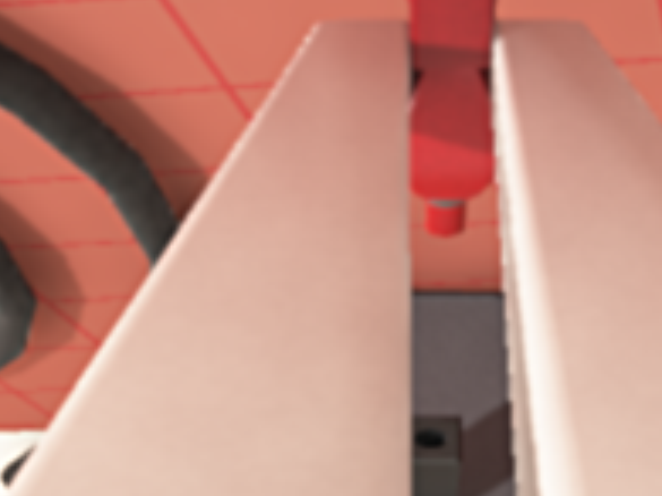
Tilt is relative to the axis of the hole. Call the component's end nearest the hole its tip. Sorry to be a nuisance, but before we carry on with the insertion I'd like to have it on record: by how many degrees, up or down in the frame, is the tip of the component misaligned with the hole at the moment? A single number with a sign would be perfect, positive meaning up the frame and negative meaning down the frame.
-9°
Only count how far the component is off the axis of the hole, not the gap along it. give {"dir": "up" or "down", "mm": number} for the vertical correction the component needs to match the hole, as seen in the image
{"dir": "down", "mm": 2.1}
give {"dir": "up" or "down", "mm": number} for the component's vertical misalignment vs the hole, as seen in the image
{"dir": "up", "mm": 2.1}
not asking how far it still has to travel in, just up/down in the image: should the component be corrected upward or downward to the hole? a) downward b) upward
a
